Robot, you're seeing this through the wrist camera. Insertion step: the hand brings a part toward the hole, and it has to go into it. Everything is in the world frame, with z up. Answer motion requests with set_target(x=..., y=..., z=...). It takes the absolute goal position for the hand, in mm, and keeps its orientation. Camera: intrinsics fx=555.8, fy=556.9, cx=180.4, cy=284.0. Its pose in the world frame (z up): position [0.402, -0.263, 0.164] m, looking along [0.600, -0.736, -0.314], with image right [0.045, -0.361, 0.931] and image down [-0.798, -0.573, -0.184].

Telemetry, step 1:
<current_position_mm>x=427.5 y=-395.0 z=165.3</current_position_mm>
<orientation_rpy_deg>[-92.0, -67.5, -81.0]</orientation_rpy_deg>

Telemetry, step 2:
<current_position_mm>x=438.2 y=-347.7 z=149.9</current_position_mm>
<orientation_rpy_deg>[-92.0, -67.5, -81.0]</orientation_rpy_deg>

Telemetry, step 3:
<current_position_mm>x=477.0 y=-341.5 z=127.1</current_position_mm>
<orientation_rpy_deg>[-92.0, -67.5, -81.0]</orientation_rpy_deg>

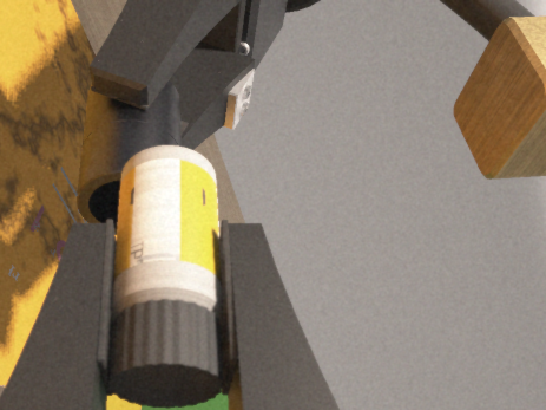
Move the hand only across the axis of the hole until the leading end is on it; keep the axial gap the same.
set_target(x=479.1, y=-360.5, z=107.8)
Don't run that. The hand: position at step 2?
x=438.2 y=-347.7 z=149.9
